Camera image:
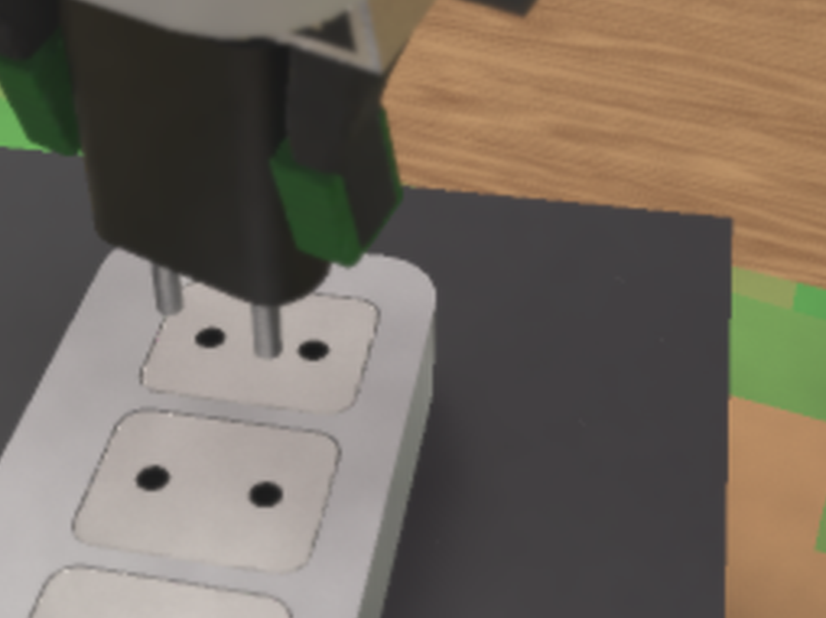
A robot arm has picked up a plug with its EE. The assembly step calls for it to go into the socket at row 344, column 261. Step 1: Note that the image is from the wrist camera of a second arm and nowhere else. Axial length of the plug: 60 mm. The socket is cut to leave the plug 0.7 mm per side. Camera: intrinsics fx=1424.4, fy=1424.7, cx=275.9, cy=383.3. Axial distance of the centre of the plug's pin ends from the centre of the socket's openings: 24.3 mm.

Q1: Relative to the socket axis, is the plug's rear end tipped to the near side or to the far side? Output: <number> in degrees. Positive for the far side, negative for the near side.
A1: 0

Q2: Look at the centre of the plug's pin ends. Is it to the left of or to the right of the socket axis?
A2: left

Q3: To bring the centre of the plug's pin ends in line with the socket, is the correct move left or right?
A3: right

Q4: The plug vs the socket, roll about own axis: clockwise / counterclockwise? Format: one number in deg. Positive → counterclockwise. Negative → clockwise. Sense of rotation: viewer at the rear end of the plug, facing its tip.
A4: -21

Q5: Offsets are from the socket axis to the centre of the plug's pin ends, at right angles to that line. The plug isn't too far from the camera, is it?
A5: No, it isn't.

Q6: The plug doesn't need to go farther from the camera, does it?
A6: Yes, it does.

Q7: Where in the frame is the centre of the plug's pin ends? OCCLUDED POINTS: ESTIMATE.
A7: (218, 330)

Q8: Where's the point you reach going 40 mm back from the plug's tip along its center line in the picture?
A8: (197, 109)

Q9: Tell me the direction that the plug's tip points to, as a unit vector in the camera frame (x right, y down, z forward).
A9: [0.04, 0.72, 0.69]

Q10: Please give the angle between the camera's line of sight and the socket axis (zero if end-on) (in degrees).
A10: 48°

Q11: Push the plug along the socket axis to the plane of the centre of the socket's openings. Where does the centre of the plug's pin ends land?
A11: (230, 439)

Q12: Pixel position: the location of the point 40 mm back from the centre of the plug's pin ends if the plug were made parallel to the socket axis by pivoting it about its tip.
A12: (194, 108)
